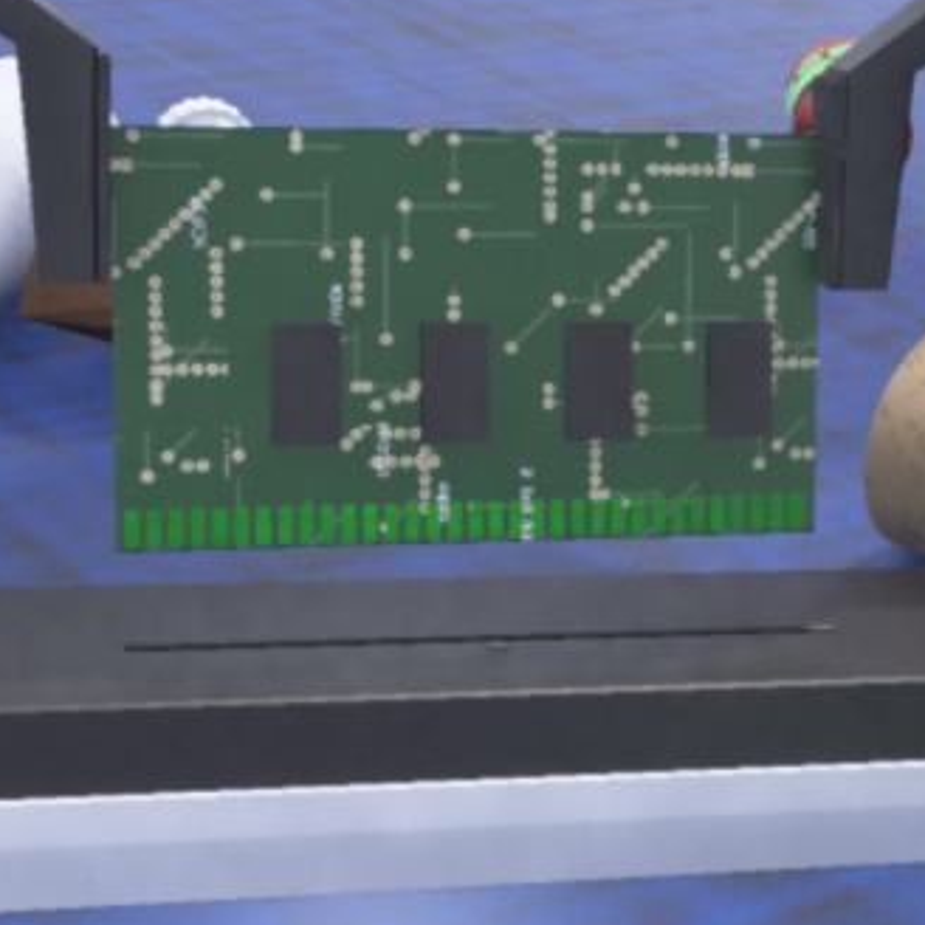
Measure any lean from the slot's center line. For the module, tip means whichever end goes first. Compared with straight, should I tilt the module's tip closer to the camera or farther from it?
Farther from the camera.
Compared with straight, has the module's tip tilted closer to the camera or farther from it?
Closer to the camera.
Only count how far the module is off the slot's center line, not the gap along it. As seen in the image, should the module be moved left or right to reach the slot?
Right
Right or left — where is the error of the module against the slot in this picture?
Left
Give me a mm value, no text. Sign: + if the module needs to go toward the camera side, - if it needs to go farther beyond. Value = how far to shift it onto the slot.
4.2
